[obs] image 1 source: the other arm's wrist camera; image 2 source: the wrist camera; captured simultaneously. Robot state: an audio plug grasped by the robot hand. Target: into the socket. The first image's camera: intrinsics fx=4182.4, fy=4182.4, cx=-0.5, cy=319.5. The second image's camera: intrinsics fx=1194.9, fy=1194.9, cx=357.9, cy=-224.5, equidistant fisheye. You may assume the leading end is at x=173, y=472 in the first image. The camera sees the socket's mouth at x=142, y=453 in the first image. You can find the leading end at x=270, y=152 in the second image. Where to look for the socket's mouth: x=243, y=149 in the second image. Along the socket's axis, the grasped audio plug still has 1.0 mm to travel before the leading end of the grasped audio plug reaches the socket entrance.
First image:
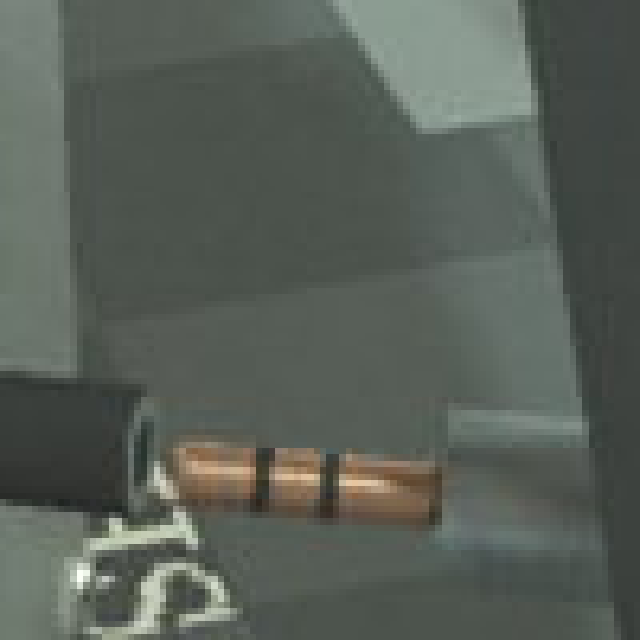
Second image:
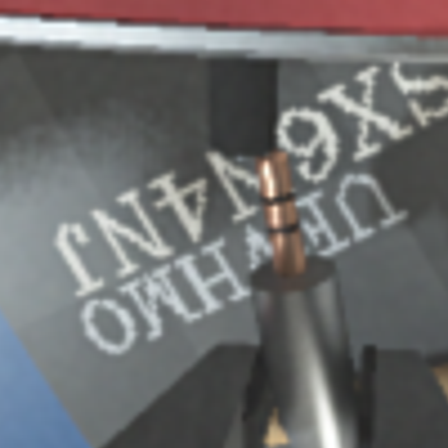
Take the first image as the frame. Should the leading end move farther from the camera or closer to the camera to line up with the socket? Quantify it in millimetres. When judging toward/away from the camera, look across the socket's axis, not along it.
3.5 mm closer
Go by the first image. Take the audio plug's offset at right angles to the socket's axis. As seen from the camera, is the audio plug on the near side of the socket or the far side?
far
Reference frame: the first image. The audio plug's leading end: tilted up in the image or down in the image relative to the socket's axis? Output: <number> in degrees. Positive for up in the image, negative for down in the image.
-1
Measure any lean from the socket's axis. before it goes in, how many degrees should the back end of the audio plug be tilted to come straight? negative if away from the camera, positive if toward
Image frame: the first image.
+10°
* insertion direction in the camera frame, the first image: [-0.96, -0.11, 0.27]
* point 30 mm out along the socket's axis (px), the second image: x=244, y=411
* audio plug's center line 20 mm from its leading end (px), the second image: x=301, y=321
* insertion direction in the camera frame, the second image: [0.02, -1.00, 0.04]
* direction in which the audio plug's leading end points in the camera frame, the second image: [-0.15, -0.99, -0.03]
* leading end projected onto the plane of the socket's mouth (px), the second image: x=270, y=143
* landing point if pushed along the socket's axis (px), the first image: x=155, y=470
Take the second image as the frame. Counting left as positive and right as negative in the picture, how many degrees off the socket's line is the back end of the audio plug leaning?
-10°
